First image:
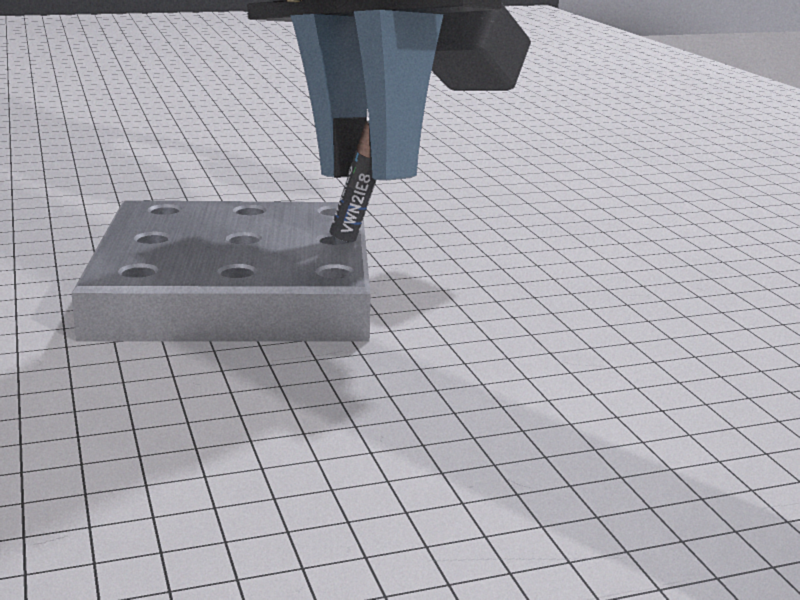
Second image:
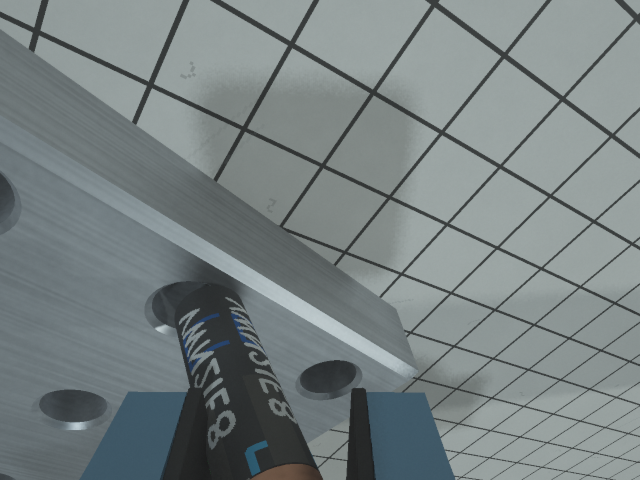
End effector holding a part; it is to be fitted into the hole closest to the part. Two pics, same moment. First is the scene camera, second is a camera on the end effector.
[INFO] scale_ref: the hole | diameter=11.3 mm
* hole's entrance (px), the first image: (334, 238)
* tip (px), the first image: (342, 236)
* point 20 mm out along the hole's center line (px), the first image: (334, 186)
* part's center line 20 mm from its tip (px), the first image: (359, 187)
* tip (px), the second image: (209, 313)
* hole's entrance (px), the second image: (189, 311)
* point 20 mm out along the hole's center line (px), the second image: (182, 430)
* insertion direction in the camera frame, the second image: [-0.16, -0.64, 0.75]
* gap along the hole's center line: 2 mm
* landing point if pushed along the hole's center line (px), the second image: (209, 305)
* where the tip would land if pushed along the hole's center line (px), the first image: (342, 240)
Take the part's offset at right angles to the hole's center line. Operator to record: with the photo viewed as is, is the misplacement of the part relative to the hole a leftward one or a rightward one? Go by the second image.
Rightward
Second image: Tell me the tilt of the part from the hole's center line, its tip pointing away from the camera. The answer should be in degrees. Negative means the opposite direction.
13
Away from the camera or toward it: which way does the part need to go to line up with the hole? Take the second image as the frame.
away
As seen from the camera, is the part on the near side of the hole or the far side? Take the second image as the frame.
near
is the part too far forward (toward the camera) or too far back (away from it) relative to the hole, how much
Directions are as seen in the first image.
too far forward, 2 mm
